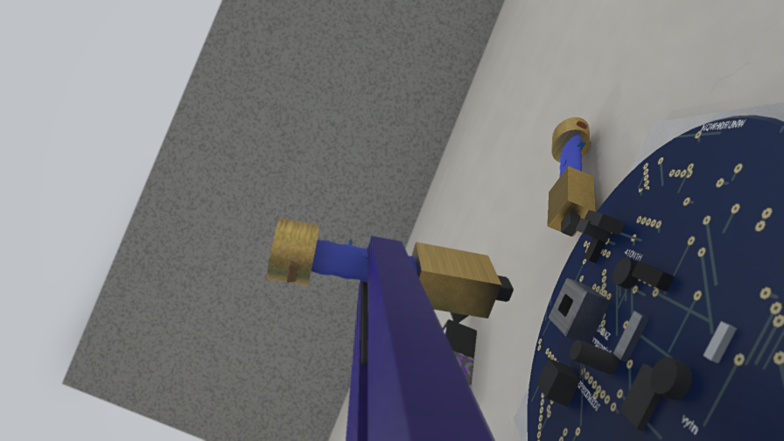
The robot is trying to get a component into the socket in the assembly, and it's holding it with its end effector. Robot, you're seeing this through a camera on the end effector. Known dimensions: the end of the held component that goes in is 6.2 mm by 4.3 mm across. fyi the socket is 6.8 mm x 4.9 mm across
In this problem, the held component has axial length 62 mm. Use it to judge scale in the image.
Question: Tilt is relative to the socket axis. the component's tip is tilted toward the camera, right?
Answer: no

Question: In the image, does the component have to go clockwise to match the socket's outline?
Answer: No.

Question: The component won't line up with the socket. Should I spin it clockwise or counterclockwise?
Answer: Spin it 17° counterclockwise.

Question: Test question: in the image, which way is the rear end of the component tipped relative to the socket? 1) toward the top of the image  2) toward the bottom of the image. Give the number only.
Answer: 2

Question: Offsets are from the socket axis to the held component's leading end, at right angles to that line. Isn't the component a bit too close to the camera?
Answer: No

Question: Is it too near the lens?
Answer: No

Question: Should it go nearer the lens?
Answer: Yes

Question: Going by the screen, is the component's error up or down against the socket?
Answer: The error is down on the screen.
